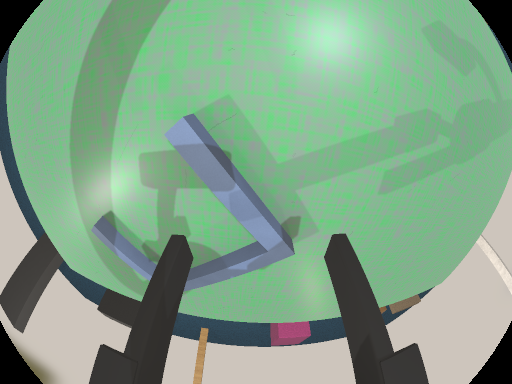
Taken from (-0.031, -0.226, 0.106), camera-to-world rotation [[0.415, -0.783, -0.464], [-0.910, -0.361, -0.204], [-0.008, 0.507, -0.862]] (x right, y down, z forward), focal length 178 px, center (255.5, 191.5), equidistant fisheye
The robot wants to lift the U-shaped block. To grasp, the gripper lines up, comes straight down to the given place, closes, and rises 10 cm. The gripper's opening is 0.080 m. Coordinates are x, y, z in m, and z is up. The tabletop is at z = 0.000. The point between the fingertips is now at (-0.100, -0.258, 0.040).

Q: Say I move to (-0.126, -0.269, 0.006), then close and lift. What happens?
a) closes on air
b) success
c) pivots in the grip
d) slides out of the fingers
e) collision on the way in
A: b

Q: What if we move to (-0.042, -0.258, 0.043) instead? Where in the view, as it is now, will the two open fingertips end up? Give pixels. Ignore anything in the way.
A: (218, 160) and (395, 165)

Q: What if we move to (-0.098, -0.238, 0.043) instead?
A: (157, 236) and (303, 239)

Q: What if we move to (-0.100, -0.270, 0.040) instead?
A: (209, 254) and (341, 250)

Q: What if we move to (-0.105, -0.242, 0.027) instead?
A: (171, 228) and (296, 230)

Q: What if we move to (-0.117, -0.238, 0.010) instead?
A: (173, 222) and (279, 224)

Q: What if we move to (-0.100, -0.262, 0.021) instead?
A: (203, 228) and (323, 227)
